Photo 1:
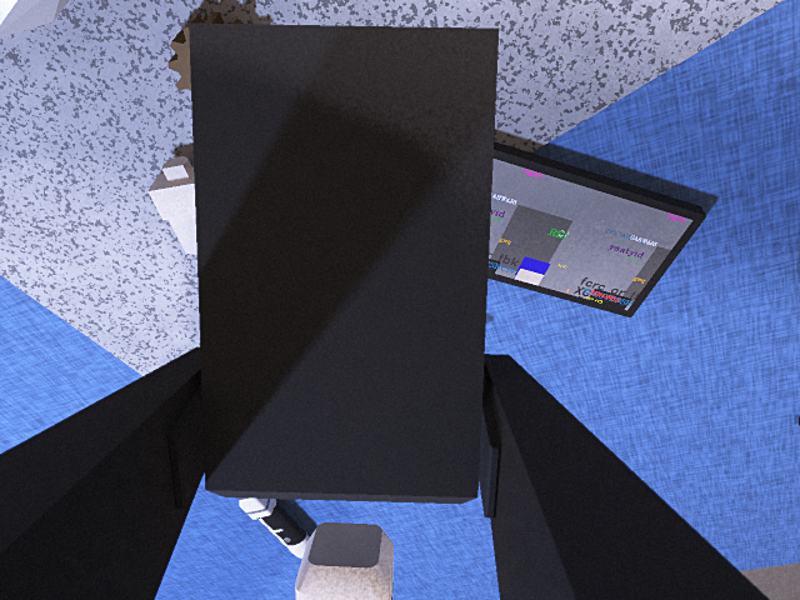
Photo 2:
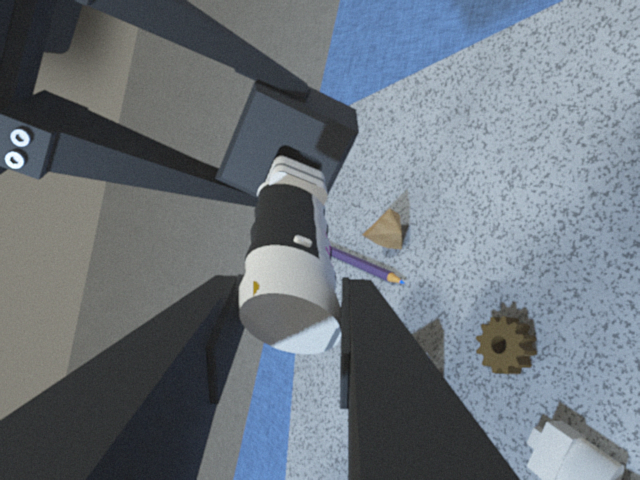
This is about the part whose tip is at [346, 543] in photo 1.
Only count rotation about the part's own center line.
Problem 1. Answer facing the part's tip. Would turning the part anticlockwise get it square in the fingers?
No
